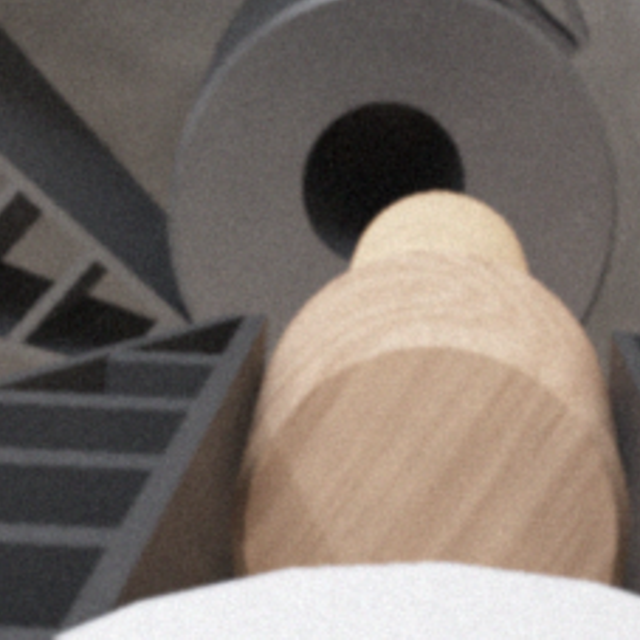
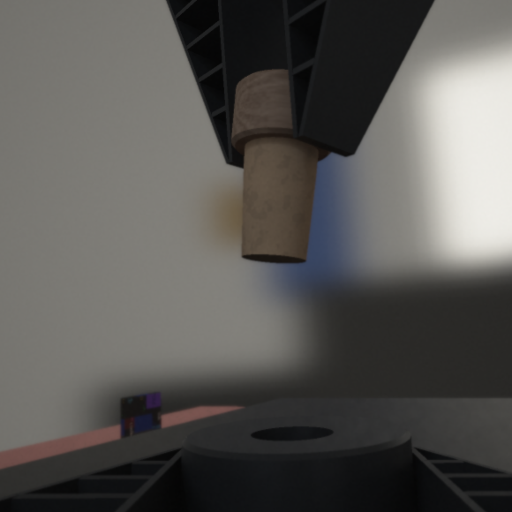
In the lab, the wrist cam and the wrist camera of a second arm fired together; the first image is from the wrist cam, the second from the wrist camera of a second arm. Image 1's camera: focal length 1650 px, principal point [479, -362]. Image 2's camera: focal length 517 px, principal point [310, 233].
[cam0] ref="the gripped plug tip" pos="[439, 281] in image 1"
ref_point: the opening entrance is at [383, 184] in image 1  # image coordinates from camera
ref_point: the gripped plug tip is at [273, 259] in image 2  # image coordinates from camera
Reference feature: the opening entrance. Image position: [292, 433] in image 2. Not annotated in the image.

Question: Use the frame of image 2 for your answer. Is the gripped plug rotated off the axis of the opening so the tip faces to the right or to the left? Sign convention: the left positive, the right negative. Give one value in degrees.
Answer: 5

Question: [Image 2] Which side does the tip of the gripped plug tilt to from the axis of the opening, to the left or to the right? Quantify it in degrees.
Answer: left, 5°

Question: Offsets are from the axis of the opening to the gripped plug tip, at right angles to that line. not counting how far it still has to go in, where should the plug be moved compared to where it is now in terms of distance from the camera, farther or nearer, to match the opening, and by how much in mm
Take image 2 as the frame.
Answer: nearer, 2 mm

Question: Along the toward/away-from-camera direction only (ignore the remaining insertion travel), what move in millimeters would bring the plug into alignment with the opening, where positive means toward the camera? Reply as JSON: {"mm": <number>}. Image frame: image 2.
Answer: {"mm": 2}

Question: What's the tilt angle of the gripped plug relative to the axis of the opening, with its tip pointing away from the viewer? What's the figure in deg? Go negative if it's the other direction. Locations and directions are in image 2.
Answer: 2

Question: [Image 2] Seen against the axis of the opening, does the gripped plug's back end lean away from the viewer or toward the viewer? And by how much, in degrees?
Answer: toward, 2°
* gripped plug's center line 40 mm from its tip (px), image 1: [431, 498]
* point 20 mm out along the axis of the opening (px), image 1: [390, 234]
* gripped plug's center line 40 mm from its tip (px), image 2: [284, 108]
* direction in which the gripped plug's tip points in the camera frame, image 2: [-0.06, 0.98, -0.18]
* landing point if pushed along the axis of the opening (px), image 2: [276, 432]
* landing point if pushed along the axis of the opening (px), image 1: [415, 170]

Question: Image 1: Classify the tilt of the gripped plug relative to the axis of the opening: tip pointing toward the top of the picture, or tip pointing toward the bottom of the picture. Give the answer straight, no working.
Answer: up

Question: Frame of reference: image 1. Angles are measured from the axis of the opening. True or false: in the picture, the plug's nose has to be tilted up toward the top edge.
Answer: False
